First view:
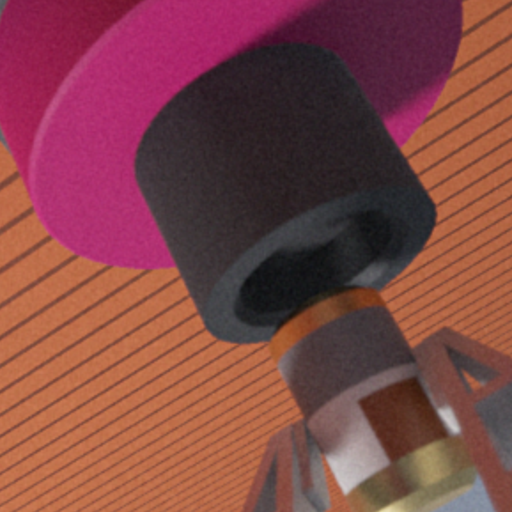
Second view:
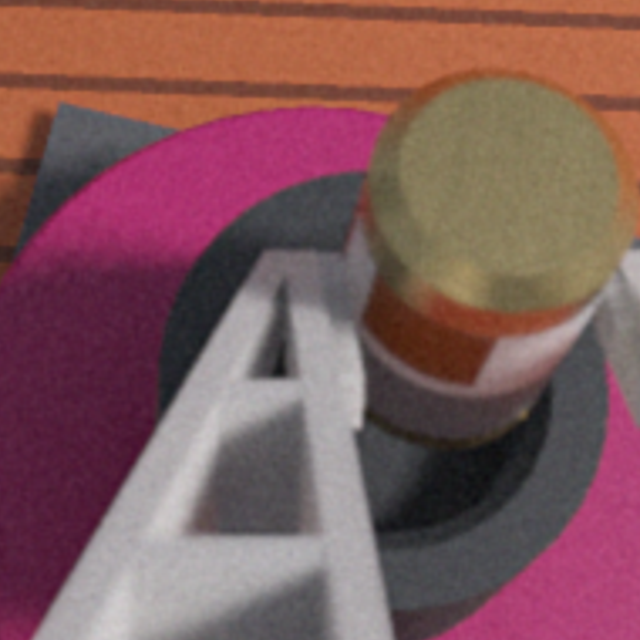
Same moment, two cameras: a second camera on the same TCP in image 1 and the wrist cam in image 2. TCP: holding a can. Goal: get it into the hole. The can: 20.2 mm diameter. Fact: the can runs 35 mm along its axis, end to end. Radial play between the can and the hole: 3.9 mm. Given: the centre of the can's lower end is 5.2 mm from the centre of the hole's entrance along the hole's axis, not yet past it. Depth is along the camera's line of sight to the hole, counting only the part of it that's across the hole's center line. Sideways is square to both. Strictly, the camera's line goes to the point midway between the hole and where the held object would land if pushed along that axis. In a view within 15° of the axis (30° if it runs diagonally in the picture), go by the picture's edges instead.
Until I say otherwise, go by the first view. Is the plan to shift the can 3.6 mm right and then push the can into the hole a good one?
Not yet. Tilt the can's rear end 4 degrees closer to the camera, pivoting on its leading end. Then make that move, and push it straight in.
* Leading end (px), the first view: (318, 312)
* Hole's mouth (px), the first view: (321, 272)
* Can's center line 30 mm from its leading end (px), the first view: (408, 476)
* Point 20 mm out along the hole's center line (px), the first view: (378, 375)
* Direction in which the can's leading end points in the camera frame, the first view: [-0.42, -0.84, 0.34]
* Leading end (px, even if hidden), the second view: (433, 348)
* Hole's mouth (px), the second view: (384, 378)
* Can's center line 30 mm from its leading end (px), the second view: (495, 206)
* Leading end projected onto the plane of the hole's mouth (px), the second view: (424, 364)
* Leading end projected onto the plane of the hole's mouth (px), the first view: (304, 286)

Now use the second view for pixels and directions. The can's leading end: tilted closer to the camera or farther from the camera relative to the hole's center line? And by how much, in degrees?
Closer, 4 degrees
